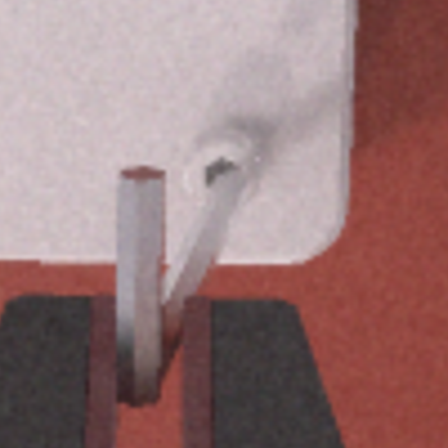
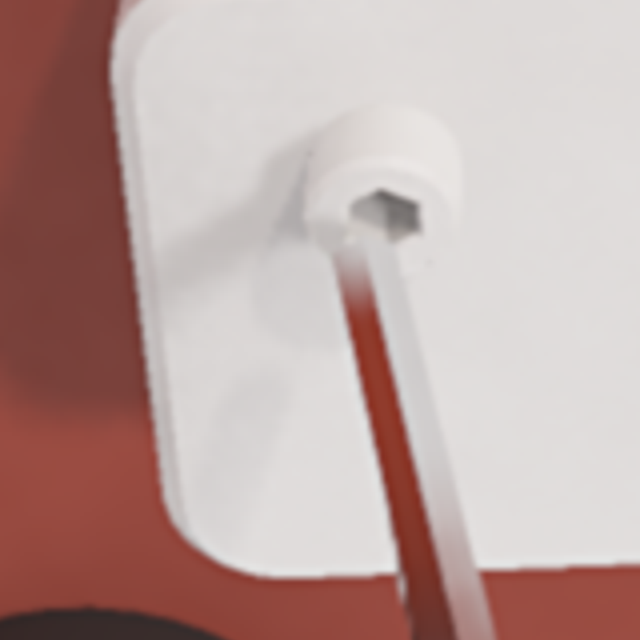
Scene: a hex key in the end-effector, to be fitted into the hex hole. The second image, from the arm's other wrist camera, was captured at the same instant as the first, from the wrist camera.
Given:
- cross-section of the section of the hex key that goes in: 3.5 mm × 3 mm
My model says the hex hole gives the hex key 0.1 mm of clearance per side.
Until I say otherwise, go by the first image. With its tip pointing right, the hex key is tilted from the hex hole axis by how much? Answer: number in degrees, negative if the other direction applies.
11

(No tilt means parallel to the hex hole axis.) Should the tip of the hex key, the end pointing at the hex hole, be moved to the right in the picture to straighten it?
No

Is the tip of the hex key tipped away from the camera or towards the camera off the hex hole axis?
away
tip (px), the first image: (233, 184)
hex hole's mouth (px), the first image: (223, 176)
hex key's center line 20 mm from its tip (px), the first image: (197, 258)
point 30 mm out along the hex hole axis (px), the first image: (235, 295)
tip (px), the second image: (363, 261)
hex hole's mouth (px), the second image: (383, 222)
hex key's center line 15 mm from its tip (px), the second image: (419, 500)
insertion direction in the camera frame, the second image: [-0.05, -0.51, 0.86]
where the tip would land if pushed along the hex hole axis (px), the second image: (364, 223)
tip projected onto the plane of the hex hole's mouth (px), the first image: (232, 176)

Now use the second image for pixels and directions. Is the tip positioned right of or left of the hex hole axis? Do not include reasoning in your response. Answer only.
left
